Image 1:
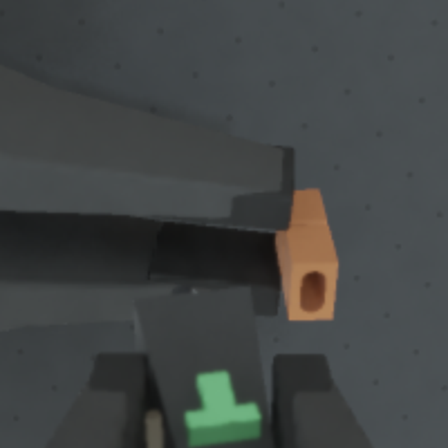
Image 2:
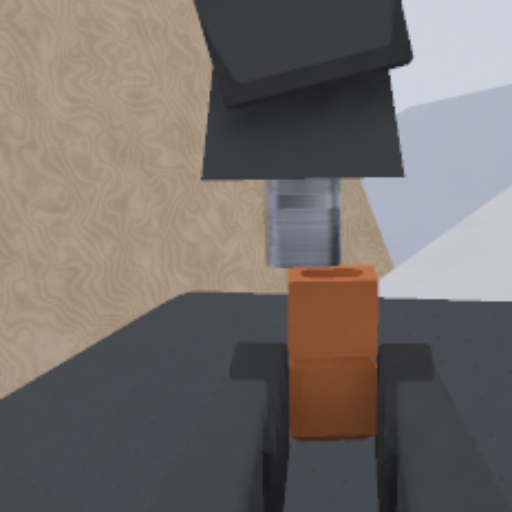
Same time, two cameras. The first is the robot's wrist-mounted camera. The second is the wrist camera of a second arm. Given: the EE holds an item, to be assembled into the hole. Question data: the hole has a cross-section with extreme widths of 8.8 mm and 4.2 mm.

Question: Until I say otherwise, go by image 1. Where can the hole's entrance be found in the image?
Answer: [312, 292]
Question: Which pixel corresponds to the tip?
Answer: [183, 304]
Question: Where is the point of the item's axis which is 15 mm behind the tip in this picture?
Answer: [198, 371]
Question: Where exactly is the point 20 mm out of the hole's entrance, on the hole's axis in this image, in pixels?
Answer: [330, 377]
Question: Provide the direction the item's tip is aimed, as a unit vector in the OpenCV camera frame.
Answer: [-0.18, -0.55, 0.82]
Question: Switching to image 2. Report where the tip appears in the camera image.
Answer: [304, 264]
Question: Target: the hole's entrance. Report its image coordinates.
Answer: [331, 273]
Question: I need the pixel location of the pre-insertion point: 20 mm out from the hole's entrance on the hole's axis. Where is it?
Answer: [331, 127]
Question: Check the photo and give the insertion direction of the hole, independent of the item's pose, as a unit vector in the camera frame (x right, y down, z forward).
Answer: [-0.01, 0.97, 0.23]
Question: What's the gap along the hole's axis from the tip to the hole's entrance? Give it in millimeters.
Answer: 7.5 mm
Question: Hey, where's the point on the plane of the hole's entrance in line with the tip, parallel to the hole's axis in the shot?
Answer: [304, 329]
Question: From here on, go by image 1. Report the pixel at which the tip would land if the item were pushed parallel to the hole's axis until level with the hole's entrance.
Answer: [182, 275]
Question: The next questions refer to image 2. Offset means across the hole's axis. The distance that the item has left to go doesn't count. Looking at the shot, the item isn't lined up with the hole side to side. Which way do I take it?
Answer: Right
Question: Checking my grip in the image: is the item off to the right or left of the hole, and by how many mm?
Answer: Left, 3.4 mm
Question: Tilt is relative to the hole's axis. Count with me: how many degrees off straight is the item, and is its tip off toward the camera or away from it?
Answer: 8 degrees, toward the camera.
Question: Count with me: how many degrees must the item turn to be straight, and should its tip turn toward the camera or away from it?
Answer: 8 degrees, away from the camera.
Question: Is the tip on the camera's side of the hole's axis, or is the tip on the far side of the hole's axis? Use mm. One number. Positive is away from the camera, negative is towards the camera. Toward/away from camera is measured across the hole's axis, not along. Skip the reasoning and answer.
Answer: -21.8
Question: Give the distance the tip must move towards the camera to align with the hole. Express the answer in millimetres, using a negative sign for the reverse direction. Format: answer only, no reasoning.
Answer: -21.8
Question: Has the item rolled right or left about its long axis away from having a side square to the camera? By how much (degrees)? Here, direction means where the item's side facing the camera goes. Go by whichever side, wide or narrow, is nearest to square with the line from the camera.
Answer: 1 degree right
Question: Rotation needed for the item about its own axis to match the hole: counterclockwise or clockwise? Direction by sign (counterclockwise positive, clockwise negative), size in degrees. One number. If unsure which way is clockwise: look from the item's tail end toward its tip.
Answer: 0
